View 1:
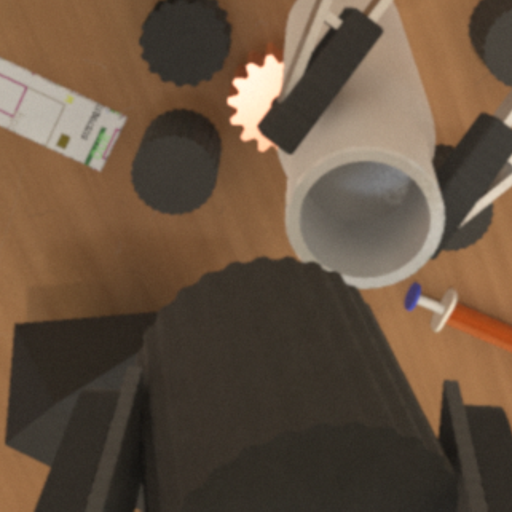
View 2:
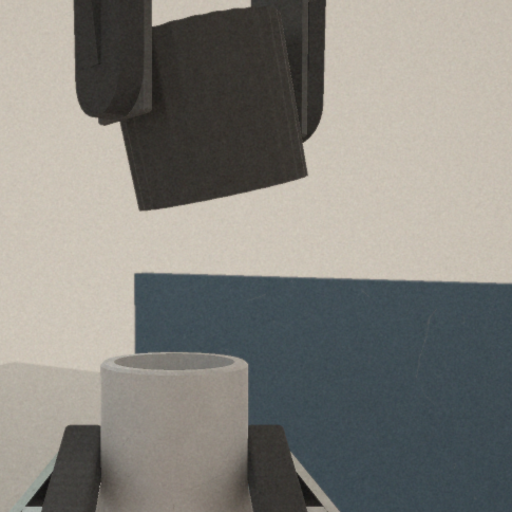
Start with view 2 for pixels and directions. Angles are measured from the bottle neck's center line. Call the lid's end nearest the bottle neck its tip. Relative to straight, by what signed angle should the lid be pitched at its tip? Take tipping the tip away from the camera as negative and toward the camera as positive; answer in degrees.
+8°

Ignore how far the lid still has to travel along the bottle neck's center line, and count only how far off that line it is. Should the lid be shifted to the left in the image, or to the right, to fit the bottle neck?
It should be shifted to the left.

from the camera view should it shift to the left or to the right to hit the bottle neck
to the left

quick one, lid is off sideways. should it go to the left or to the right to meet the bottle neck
to the left

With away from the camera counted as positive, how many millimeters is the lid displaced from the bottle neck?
13.4 mm

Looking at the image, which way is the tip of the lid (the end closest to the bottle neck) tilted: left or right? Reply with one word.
right
